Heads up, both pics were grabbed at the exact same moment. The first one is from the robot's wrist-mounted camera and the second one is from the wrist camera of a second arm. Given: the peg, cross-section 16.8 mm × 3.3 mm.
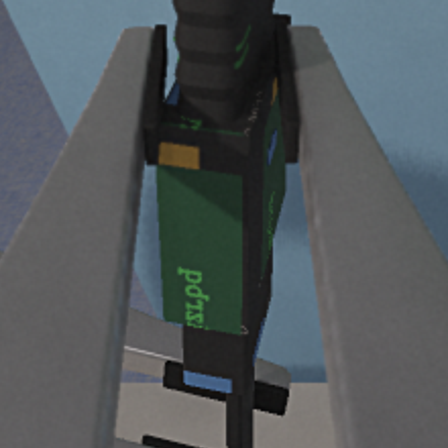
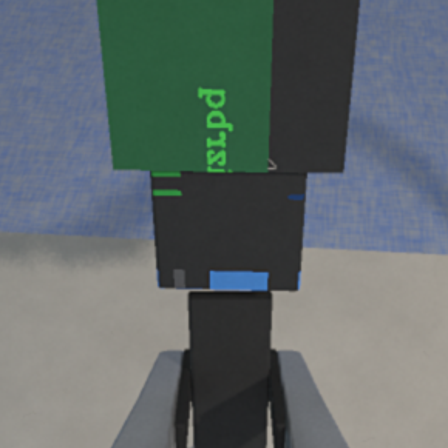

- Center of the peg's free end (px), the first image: [241, 359]
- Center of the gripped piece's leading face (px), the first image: [230, 336]
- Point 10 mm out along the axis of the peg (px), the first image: [241, 325]
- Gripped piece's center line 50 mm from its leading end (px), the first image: [229, 139]
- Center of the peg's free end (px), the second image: [230, 295]
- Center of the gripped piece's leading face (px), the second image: [229, 273]
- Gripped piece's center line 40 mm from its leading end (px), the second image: [229, 55]
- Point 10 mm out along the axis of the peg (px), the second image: [230, 250]
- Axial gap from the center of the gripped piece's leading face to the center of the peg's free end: 6.2 mm
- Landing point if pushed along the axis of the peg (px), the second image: [229, 301]
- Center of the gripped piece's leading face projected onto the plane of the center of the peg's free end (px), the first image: [230, 357]
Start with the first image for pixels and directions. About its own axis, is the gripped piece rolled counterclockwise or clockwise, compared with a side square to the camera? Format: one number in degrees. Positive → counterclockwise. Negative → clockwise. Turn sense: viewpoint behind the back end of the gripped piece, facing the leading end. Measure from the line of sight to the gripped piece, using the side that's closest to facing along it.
-14
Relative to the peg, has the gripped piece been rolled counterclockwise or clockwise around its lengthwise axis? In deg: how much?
Clockwise, 2°
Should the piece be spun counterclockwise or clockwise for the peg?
Counterclockwise
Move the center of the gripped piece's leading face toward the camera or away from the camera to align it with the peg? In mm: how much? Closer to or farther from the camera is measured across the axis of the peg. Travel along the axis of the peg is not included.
Toward, 0.5 mm
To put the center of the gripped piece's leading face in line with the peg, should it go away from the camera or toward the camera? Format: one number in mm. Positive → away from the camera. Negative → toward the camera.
-0.5
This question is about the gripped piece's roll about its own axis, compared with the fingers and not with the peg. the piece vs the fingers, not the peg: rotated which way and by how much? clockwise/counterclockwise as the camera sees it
clockwise, 14°
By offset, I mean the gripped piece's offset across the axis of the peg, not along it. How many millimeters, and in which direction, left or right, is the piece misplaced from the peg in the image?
2.2 mm, left
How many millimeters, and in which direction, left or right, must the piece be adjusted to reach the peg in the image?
2.2 mm, right
